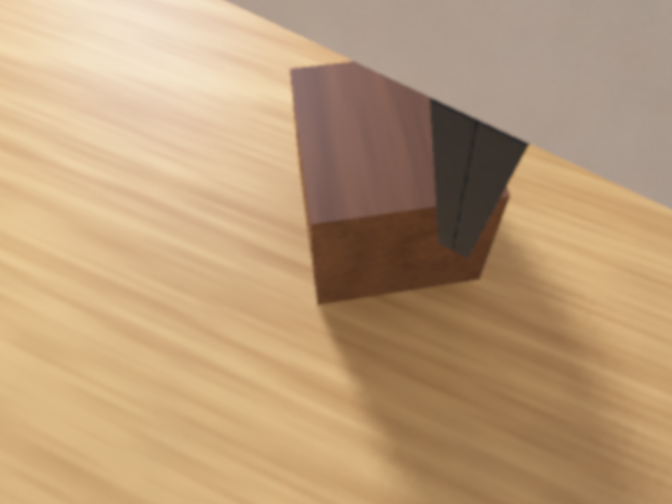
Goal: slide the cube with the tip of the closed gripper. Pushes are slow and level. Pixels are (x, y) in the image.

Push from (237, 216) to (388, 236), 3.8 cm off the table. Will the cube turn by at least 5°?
Yes.
